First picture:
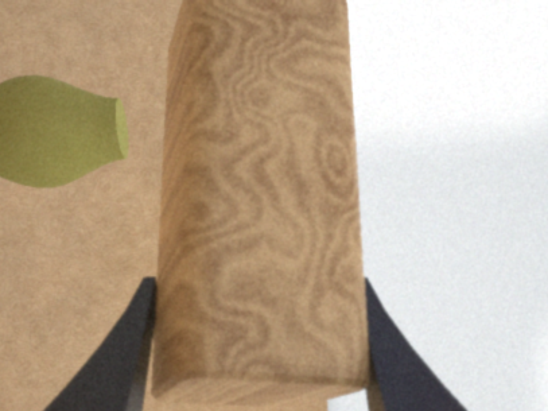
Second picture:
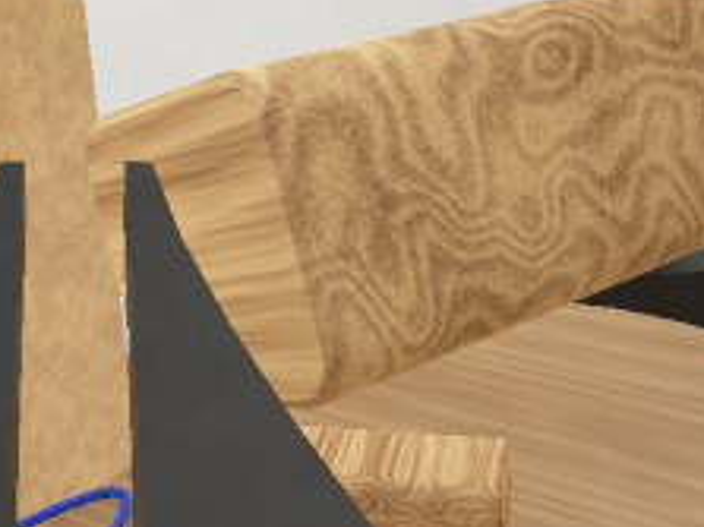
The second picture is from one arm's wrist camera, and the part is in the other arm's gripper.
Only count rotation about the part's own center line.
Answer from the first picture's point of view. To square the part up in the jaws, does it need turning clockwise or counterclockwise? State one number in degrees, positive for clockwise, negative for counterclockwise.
-20

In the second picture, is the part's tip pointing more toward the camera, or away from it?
Toward
